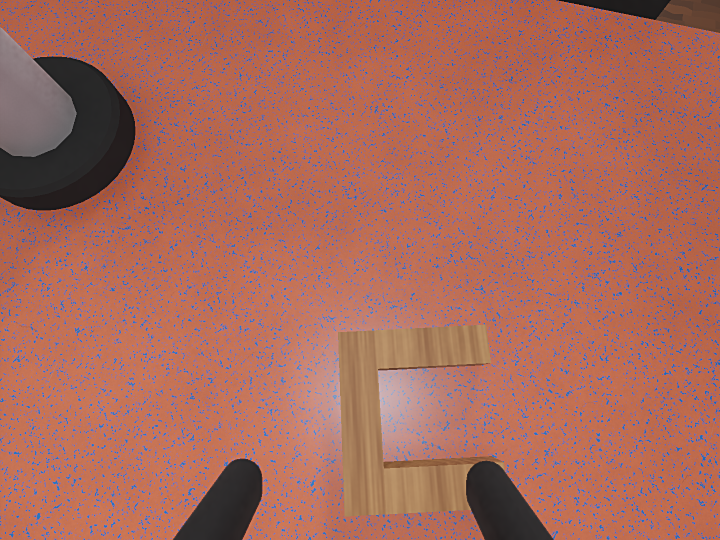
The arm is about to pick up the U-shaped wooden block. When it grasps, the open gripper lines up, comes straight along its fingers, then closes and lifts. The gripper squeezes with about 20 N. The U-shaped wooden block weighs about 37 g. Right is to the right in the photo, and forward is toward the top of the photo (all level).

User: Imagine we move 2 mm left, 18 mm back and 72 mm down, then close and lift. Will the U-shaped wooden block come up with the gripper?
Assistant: No

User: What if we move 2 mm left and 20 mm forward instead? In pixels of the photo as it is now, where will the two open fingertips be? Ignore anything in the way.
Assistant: (262, 415) and (455, 416)

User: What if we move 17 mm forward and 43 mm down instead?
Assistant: (289, 418) and (438, 419)
